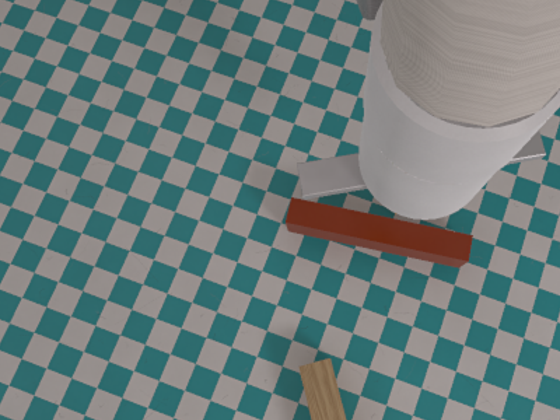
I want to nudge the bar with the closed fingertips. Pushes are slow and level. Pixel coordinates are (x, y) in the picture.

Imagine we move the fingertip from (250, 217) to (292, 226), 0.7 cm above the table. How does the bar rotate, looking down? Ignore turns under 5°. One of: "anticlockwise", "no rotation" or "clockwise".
no rotation
